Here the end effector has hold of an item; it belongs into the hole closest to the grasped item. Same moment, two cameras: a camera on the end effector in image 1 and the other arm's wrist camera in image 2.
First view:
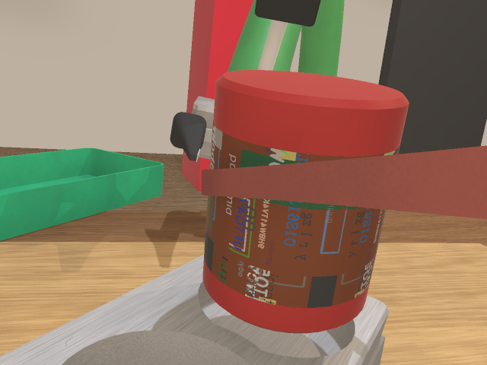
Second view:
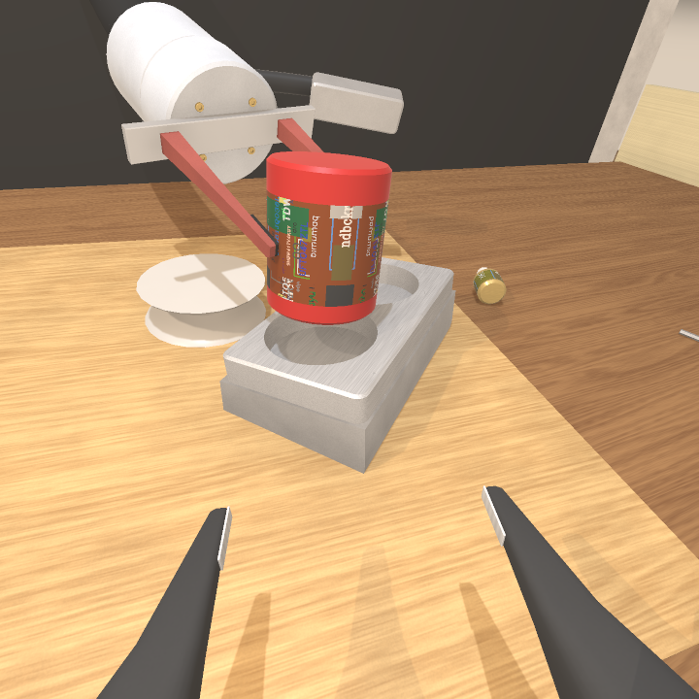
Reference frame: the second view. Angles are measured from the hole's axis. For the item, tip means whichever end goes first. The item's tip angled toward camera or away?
toward
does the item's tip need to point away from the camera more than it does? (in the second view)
yes
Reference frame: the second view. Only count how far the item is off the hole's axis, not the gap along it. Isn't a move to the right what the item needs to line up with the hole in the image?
No
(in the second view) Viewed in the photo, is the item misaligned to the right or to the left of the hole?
Right
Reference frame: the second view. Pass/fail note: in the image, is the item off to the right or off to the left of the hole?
Off to the right
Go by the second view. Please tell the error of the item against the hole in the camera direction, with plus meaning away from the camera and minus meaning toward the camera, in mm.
+8.4 mm
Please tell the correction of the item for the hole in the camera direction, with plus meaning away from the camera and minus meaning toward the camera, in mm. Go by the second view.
-8.4 mm
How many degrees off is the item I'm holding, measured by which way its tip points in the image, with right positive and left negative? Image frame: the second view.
-6.3°
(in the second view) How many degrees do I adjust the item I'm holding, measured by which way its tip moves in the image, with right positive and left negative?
6.3°
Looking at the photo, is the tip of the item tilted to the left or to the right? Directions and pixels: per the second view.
To the left.
